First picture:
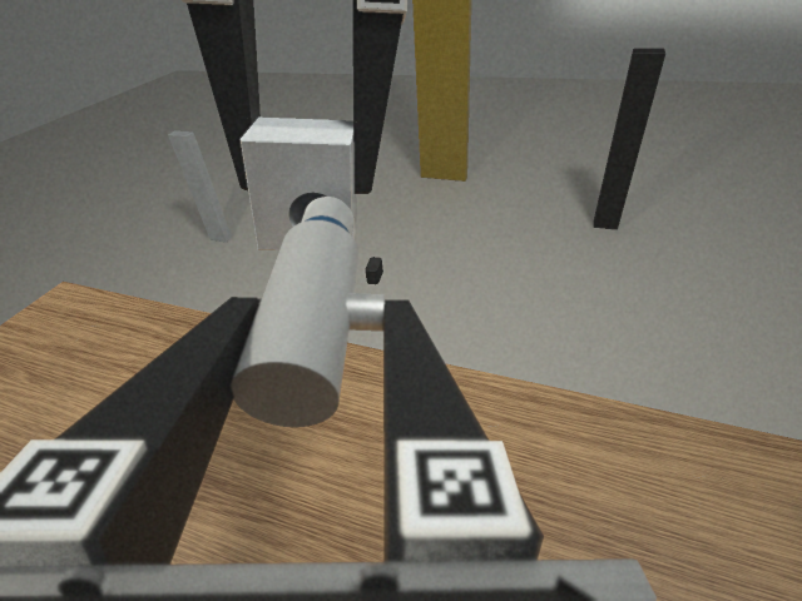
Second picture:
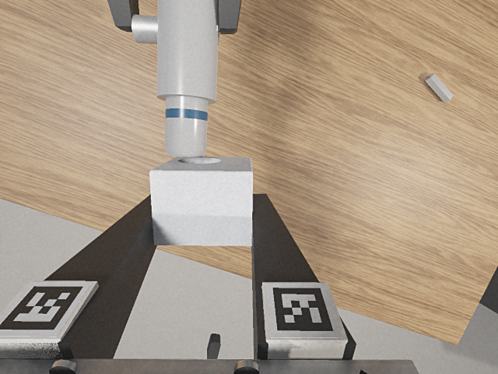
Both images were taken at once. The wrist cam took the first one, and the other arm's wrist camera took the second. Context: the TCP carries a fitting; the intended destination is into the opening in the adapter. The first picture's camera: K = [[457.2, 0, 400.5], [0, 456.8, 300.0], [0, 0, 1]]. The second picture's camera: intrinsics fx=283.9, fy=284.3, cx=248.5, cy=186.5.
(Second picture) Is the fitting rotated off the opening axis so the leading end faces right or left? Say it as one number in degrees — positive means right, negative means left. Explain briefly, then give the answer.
Leading end at (185, 156)
50 mm back along its center line: (188, 41)
If it were straight, that would be at (181, 38)
The difference has a component of 6.7 px right
At about 2.39 px/mm, that's 6.7 / 2.39 = 2.8 mm
Its rear end leans asin(2.8 / 50) = 3° that way, so its leading end points left
So: -3
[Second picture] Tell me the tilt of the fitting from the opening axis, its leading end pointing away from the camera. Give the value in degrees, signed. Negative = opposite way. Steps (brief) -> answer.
If it were straight, the fitting would be seen about 83° from end-on
It's seen about 88° from end-on
Its rear end leans 88 - 83 = 5° farther from the camera, so its leading end points closer to the camera
So: -5
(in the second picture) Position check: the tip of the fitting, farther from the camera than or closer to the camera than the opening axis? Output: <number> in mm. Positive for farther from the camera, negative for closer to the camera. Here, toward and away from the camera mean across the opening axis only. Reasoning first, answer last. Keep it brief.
The second picture: leading end at (185, 156), opening at (200, 160)
The first picture: leading end at (330, 214), opening at (315, 217)
Let g be the gap along the axis, d the offset away from the second picture's camera, and s the offset to the right in the second picture
s ≈ -6.5 mm
In the second picture it looks 1.9 mm out along the axis: 0.99 g + 0.14 d = 1.9
In the first picture it looks -2.6 mm out along the axis: 0.45 g + 0.79 d + 0.41 s = -2.6
Solving: g = 2.1 mm, d = -1.1 mm
So: -1.1
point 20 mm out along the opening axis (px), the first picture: (308, 241)
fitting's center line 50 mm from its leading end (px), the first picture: (309, 300)
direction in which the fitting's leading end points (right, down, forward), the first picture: [0.01, -0.66, 0.75]
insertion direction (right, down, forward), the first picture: [-0.03, -0.59, 0.81]
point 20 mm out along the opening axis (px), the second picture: (198, 116)
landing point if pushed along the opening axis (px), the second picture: (185, 160)
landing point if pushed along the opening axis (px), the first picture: (330, 212)
